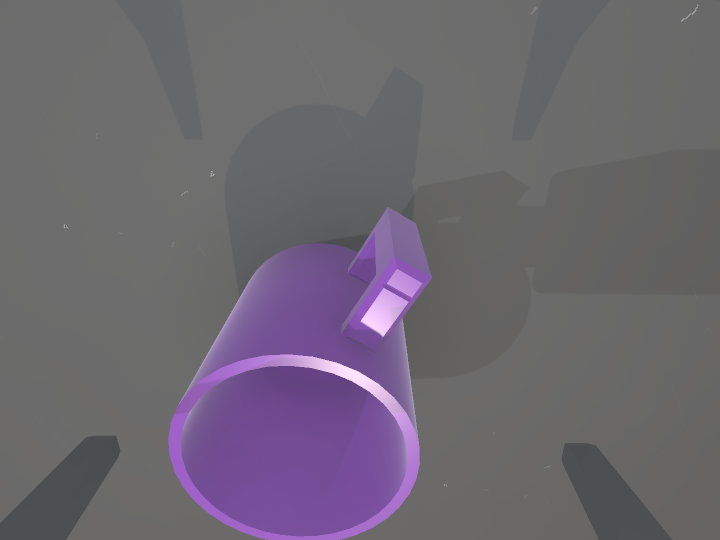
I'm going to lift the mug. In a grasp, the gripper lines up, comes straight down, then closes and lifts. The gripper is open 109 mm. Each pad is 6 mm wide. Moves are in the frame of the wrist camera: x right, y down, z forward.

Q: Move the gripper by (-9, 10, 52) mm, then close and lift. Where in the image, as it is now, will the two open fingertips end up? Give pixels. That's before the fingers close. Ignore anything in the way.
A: (169, 415) and (471, 419)

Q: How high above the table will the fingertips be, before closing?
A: 50 mm

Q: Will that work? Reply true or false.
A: true

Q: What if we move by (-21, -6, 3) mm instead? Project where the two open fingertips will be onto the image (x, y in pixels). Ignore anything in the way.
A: (42, 416) and (475, 422)

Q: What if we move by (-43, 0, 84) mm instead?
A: (122, 369) and (375, 372)

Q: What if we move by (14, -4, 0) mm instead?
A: (173, 428) and (619, 435)
